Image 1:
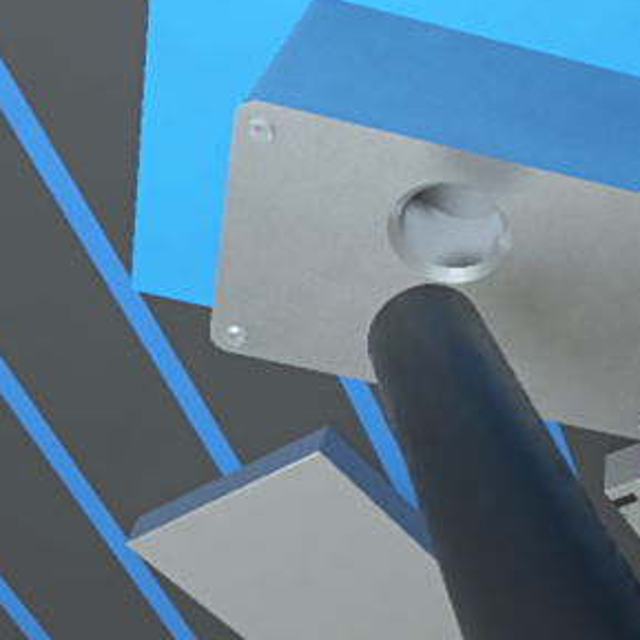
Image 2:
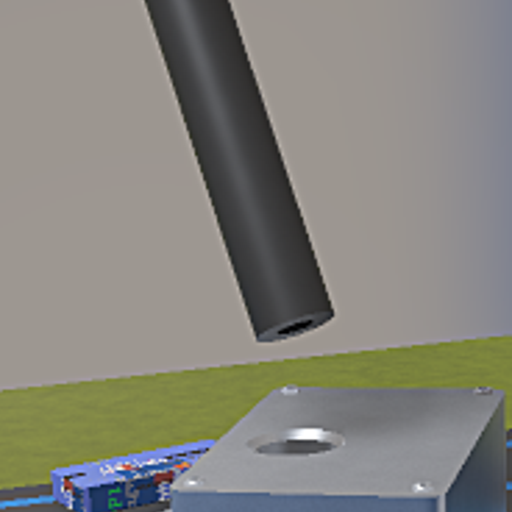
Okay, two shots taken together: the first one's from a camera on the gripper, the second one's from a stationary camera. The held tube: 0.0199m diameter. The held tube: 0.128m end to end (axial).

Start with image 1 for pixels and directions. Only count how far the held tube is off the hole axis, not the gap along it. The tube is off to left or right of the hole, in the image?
Right

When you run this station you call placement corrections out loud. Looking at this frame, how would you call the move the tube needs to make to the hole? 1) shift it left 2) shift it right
1

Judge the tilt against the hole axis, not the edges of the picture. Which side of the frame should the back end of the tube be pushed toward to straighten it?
Left

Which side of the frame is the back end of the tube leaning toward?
Right

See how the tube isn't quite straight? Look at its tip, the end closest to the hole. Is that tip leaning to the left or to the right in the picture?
Left

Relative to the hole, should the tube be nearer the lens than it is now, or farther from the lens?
Nearer

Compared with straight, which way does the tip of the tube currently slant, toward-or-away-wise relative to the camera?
Away from the camera

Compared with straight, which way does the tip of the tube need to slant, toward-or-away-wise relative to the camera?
Toward the camera

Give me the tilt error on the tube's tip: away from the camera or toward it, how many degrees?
Away from the camera, 22°
